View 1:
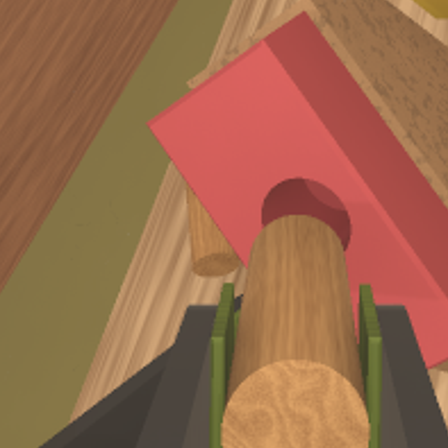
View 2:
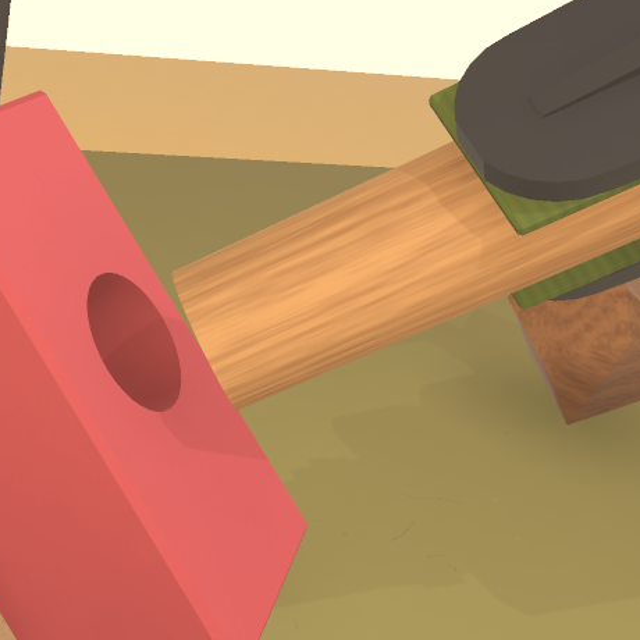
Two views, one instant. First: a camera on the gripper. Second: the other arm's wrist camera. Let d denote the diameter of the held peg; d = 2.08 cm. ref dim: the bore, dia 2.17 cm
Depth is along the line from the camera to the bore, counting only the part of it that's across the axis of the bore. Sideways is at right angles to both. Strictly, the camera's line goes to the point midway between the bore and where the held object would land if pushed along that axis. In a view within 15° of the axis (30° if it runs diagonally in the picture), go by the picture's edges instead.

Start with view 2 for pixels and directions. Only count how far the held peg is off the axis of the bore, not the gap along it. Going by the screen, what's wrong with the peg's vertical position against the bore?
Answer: It's low
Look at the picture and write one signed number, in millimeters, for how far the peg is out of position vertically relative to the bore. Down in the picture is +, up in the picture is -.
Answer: +4.1 mm
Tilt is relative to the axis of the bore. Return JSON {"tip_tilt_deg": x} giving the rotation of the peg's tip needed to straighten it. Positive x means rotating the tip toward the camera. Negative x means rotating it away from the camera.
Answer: {"tip_tilt_deg": -21}
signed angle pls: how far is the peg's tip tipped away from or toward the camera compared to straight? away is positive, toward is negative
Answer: -21°
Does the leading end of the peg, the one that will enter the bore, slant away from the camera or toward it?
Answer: toward
